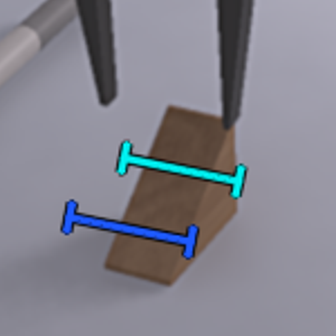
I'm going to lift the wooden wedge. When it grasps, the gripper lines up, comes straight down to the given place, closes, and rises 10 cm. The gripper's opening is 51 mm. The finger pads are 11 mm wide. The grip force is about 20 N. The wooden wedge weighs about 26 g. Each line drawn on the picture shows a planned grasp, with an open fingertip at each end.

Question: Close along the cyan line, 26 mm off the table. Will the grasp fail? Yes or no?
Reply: No
